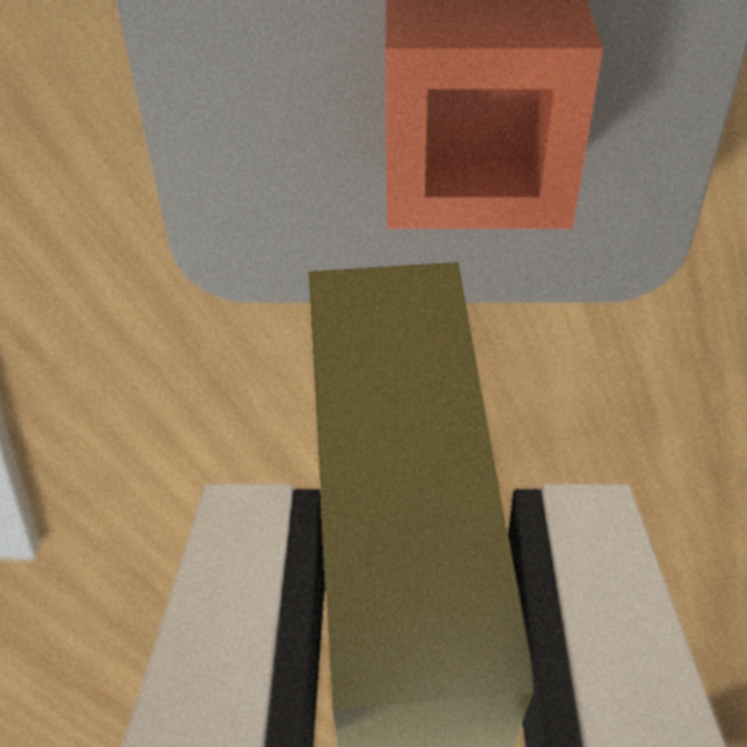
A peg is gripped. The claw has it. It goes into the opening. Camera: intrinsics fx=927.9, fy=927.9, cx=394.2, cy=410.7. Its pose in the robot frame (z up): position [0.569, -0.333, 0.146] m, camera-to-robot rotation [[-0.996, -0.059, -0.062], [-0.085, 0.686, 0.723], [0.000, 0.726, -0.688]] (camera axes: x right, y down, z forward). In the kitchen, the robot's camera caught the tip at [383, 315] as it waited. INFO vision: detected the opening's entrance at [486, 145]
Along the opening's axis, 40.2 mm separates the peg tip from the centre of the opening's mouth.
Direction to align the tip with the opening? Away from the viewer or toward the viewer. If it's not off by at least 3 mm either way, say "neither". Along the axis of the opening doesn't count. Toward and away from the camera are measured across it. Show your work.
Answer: Tip at [383, 315], opening at [486, 145]
Gap along the axis ≈ 40.2 mm
Pushed straight in, it lands at [386, 114]
Its miss has a component of 39.3 px toward the viewer
Scale that way ≈ 6.85 px/mm
Offset = 39.3 / 6.85 = 5.7 mm
Answer: away
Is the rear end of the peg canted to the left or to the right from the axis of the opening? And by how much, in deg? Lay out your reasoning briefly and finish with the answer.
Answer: Tip at [383, 315]
30 mm back along its center line: [415, 592]
If it were straight, that would be at [380, 566]
The difference has a component of 29.3 px to the right
At about 12.41 px/mm, that's 29.3 / 12.41 = 2.4 mm
Its rear end leans asin(2.4 / 30) = 5° that way, so its tip points to the left
Answer: right, 5°
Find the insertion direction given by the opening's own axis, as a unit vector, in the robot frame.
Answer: [0.00, 0.00, -1.00]
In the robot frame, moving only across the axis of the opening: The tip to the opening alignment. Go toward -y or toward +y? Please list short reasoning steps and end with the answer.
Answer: Move to the right ≈ 12.9 mm, along [-0.99, -0.17, 0.00]
Move away from the viewer ≈ 5.7 mm, along [-0.17, 0.99, 0.00]
y: 12.9 × -0.17 + 5.7 × 0.99 = 3.4 mm
Answer: +y
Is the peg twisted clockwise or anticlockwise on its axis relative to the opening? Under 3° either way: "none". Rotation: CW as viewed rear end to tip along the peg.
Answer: none
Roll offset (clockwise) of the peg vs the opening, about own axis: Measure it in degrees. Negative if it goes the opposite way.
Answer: 0
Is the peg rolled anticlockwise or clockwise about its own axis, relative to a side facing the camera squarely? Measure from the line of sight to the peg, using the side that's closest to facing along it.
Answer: clockwise
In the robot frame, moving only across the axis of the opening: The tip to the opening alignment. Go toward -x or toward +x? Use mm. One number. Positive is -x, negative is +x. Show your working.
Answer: Move to the right ≈ 12.9 mm, along [-0.99, -0.17, 0.00]
Move away from the viewer ≈ 5.7 mm, along [-0.17, 0.99, 0.00]
x: 12.9 × -0.99 + 5.7 × -0.17 = -13.7 mm
Answer: 13.7
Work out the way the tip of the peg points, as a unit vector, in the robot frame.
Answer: [0.10, -0.14, -0.98]
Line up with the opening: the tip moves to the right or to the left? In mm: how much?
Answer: right, 12.9 mm
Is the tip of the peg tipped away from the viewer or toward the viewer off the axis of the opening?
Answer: toward
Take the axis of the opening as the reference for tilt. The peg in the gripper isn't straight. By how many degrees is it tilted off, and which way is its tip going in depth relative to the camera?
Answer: 9°, tip toward the camera
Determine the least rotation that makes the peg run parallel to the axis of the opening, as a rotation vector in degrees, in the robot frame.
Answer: [8, 6, 0]
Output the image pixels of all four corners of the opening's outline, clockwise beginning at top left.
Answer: [427, 88], [554, 88], [539, 197], [424, 197]
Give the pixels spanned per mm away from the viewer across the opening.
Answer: 6.7
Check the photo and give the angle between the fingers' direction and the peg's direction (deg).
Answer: 15°
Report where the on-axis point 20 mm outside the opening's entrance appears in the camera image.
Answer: [497, 234]
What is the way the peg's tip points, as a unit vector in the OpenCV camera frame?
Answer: [-0.09, -0.82, 0.57]
